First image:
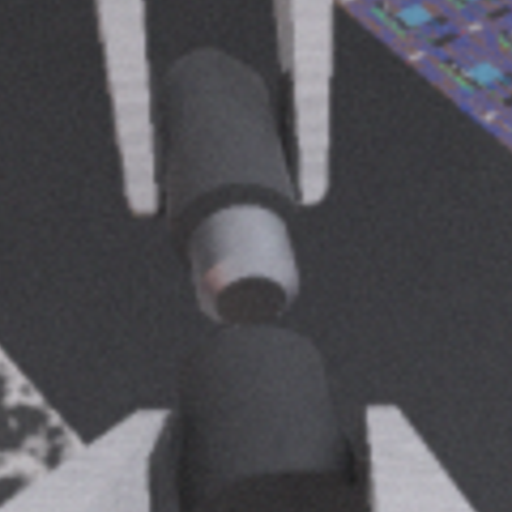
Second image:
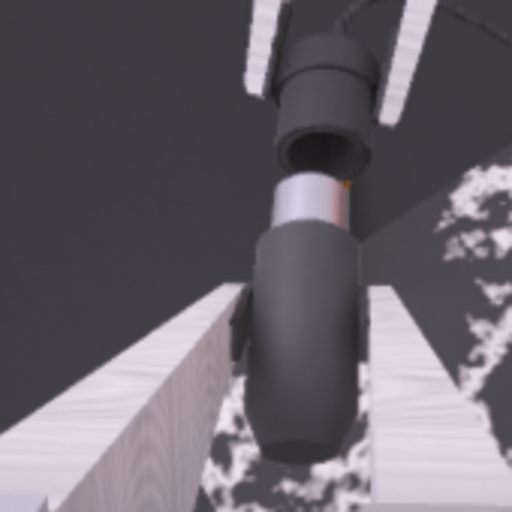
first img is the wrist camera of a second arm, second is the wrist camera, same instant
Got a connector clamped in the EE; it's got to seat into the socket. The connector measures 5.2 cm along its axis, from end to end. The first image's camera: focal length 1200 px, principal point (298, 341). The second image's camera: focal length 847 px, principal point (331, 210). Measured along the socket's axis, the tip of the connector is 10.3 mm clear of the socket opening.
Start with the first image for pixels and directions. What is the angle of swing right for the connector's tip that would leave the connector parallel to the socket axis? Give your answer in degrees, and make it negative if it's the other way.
-1
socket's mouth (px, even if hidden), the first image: (248, 371)
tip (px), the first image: (250, 301)
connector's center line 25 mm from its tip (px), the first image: (226, 185)
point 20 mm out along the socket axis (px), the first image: (230, 266)
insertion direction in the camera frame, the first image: [0.16, 0.75, -0.64]
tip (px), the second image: (312, 187)
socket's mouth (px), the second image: (323, 156)
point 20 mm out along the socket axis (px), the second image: (317, 237)
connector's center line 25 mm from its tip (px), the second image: (306, 302)
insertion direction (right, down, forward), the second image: [0.04, -0.81, 0.59]
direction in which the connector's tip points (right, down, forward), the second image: [0.03, -0.83, 0.56]
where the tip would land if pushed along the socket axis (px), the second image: (315, 147)
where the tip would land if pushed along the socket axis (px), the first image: (260, 357)
